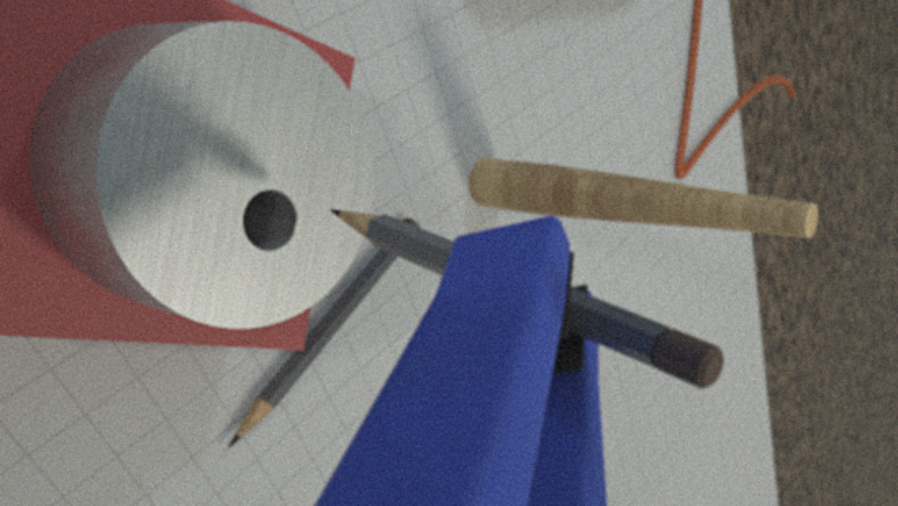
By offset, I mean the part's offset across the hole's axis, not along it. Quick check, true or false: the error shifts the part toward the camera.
False
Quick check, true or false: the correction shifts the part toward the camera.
True
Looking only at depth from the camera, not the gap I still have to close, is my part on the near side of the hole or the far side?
It's on the far side.
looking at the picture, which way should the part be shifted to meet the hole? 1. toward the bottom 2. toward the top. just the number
1
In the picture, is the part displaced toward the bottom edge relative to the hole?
No
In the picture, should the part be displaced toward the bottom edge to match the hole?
Yes
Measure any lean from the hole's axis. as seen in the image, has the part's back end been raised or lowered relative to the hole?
it's been lowered.
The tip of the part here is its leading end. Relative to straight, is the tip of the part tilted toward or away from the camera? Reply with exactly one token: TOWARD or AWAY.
AWAY
